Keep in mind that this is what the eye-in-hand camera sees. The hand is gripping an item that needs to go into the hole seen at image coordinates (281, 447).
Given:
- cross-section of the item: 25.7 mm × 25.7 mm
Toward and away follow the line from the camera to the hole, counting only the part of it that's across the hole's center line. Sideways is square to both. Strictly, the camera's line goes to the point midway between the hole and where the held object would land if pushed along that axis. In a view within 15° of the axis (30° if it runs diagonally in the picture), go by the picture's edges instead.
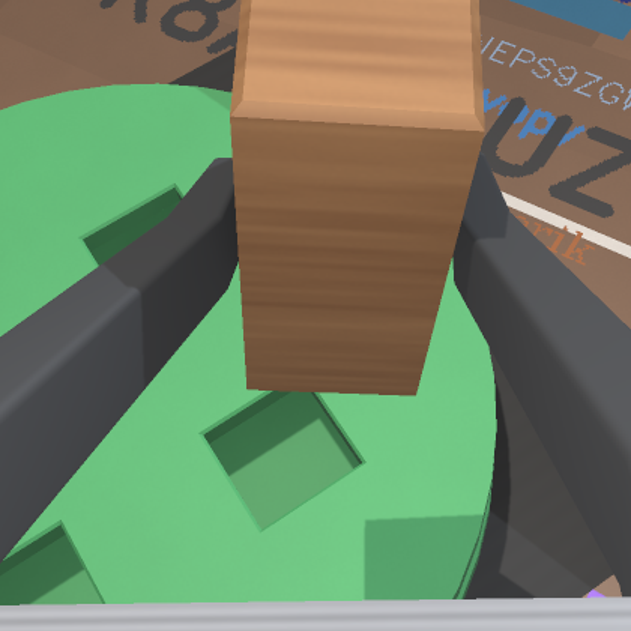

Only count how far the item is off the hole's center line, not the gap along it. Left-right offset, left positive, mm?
-17 mm
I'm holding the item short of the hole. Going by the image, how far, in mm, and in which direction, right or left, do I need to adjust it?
17 mm, left
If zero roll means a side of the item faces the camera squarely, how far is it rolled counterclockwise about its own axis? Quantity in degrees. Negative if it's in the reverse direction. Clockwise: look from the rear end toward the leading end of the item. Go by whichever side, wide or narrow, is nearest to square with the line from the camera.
3
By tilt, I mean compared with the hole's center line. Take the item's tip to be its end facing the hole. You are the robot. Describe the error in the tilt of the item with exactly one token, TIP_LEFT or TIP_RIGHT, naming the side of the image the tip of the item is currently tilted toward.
TIP_LEFT
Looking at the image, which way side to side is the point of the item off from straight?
Left
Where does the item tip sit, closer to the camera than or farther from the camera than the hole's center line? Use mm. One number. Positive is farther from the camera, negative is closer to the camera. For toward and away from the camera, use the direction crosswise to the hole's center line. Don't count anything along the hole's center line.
-15
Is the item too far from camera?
No
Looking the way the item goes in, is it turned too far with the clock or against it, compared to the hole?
With it
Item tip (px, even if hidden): [334, 321]
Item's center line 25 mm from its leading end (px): [341, 239]
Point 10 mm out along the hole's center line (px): [275, 433]
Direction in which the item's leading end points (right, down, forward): [-0.10, 0.50, 0.86]
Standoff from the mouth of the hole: 86 mm
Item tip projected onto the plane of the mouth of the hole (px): [373, 480]
